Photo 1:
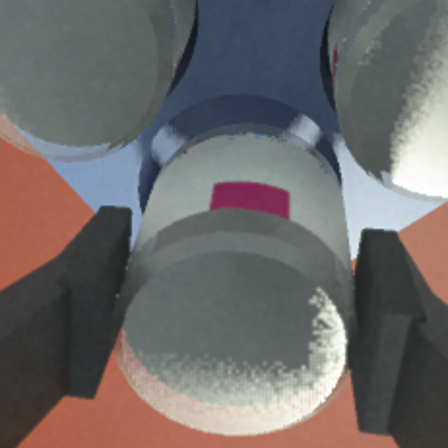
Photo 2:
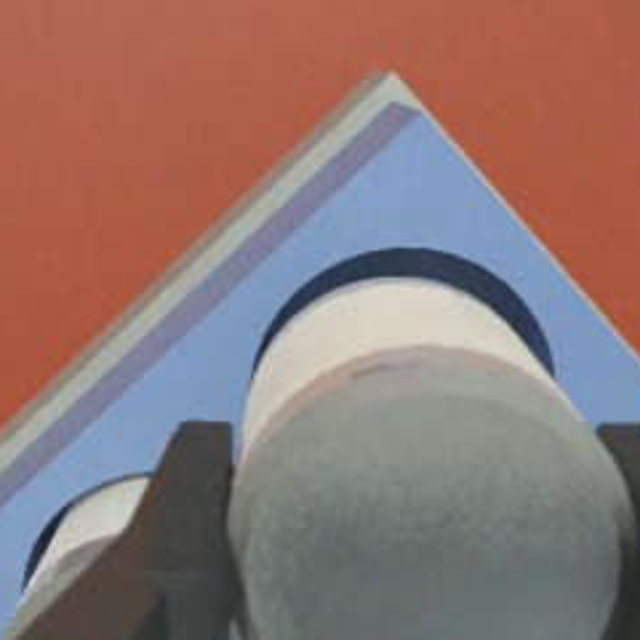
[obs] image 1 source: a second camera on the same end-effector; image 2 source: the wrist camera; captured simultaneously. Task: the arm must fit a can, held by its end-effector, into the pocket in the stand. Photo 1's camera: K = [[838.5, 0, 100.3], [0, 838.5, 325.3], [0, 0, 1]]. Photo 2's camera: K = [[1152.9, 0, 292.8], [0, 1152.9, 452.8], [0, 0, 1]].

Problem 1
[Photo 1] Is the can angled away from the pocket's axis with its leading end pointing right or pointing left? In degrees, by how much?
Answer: 0 deg

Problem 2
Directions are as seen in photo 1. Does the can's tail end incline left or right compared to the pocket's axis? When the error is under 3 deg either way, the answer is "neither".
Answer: neither
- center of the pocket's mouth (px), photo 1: x=237, y=193
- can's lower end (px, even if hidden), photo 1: x=245, y=211
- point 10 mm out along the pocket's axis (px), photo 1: x=234, y=215
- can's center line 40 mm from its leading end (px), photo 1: x=233, y=323
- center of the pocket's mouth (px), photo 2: x=402, y=401
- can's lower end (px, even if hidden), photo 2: x=392, y=419
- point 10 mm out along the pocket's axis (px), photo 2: x=408, y=423
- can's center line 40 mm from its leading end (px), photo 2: x=423, y=543
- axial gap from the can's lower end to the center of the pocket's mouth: 8 mm
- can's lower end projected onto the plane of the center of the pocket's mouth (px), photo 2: x=388, y=401
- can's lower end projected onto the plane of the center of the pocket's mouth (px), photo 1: x=247, y=194

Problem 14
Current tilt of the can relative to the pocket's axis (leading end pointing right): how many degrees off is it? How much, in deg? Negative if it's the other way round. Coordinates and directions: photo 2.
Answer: 0
